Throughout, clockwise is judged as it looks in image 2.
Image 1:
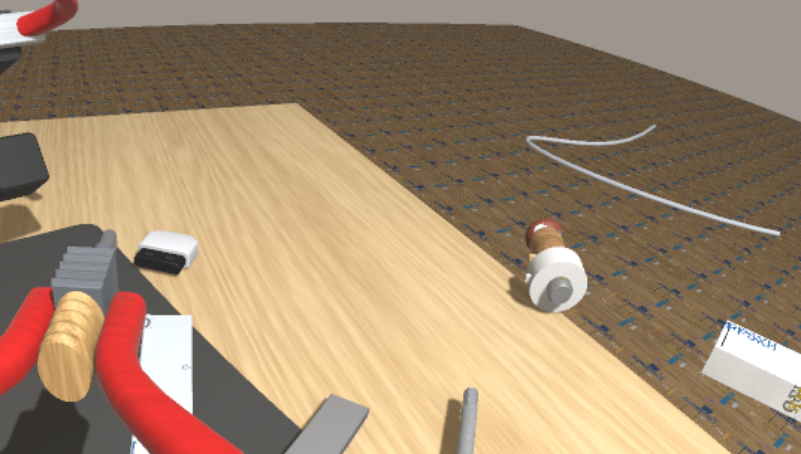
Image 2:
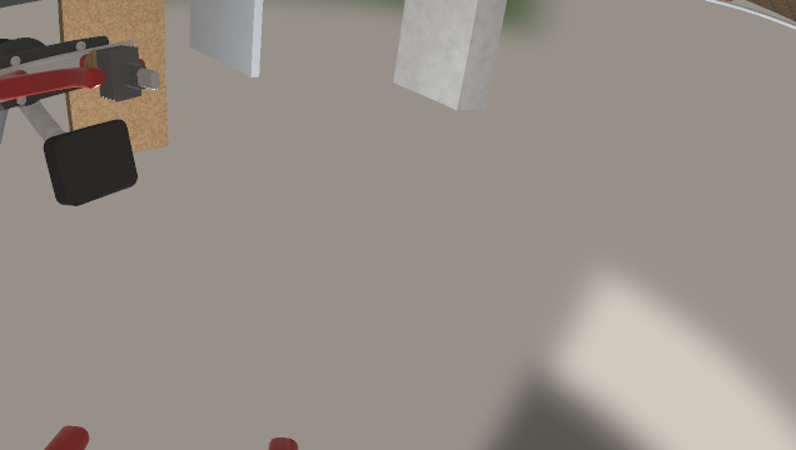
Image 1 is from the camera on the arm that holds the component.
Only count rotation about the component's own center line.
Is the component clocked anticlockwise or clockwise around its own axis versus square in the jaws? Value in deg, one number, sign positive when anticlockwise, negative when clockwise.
0
